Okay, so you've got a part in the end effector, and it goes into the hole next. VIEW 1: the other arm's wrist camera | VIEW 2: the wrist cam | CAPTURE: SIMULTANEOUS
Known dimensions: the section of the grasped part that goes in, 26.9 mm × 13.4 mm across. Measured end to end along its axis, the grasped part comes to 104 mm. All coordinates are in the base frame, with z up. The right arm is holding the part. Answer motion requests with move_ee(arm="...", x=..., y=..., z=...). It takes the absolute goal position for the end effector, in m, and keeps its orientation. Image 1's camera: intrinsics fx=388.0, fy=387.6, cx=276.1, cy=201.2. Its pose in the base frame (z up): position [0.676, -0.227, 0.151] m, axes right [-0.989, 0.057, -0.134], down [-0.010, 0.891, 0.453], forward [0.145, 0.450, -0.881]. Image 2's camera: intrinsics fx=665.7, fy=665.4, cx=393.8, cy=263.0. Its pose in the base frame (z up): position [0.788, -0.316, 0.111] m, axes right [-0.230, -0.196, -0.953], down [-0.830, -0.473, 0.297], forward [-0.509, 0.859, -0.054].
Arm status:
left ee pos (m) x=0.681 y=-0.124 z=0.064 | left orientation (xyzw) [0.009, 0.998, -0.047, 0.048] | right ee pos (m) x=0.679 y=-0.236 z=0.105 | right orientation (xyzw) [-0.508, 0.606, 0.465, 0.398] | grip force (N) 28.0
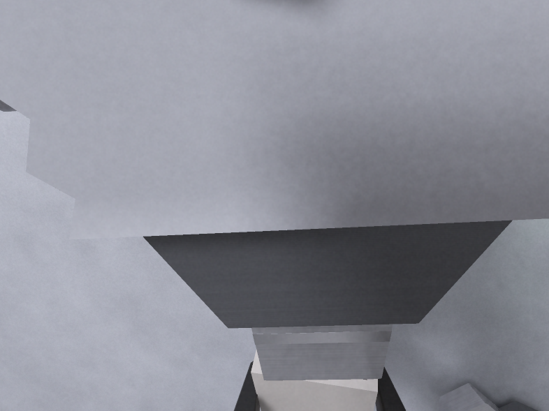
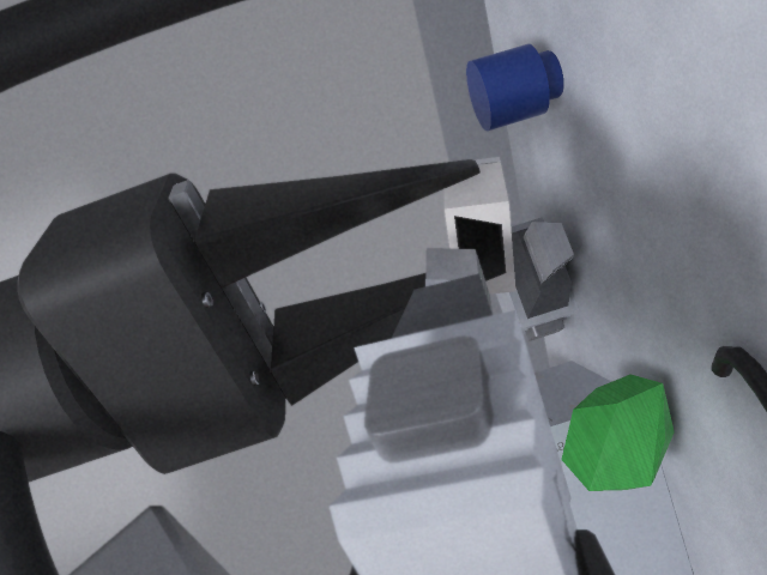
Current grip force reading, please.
28.0 N
